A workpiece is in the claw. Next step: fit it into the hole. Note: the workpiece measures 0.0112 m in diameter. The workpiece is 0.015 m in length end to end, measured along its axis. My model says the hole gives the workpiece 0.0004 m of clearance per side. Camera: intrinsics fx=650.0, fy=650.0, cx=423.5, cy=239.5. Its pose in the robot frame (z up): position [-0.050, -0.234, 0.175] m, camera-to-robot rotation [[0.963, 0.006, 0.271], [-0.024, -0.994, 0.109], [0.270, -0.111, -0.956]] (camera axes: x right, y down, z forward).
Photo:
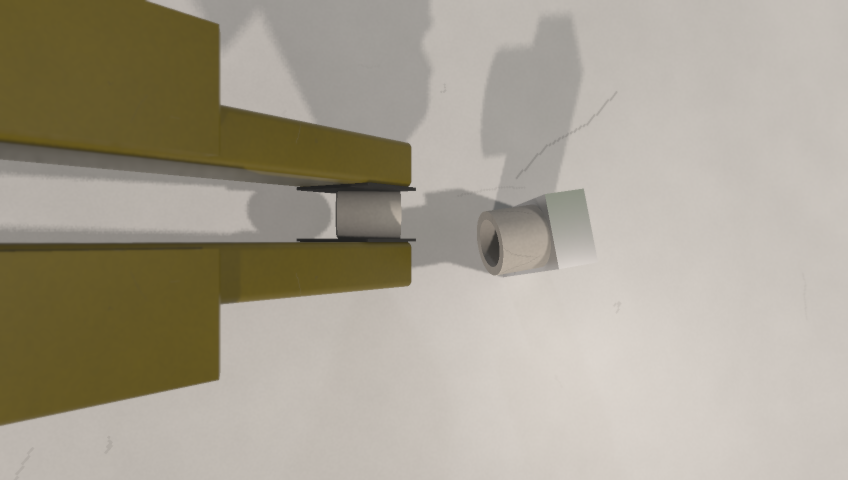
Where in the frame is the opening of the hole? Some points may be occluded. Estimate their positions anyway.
(489, 243)

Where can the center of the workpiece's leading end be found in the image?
(400, 214)

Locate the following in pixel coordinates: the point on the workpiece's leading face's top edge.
(400, 191)

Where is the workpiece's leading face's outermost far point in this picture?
(399, 216)

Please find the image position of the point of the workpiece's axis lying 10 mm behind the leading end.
(357, 214)

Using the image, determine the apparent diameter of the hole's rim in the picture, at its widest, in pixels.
48 px

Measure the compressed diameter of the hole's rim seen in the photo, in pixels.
18 px

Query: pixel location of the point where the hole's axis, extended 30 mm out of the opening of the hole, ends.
(371, 262)

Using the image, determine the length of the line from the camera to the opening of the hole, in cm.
16.2 cm

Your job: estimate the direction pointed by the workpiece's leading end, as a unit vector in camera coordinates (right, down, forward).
[1.00, 0.00, 0.08]

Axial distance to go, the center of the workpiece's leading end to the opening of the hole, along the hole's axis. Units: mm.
21.8 mm

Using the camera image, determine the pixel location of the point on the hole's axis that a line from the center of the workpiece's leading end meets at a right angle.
(405, 257)

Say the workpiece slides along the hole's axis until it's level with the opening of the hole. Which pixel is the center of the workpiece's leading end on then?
(485, 202)

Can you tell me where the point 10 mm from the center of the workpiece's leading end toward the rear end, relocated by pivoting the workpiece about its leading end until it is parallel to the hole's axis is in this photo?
(358, 220)

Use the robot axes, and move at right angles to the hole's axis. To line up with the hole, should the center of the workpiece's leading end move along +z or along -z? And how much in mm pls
-z, 1.9 mm

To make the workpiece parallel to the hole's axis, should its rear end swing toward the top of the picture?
no

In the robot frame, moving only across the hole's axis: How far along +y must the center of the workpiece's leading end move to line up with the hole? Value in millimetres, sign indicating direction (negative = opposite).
-9.8

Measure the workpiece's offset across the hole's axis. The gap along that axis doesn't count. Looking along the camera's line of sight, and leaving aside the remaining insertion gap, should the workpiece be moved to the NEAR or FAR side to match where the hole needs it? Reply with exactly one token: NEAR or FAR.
FAR

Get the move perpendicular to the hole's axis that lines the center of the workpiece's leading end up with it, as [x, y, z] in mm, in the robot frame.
[1.5, -9.8, -1.9]

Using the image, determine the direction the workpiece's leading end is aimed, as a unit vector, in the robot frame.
[0.98, -0.02, 0.19]

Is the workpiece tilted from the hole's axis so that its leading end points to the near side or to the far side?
near side

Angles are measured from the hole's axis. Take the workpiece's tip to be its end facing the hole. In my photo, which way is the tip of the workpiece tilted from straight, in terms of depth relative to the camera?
Toward the camera

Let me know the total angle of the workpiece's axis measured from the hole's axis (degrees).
14.6°
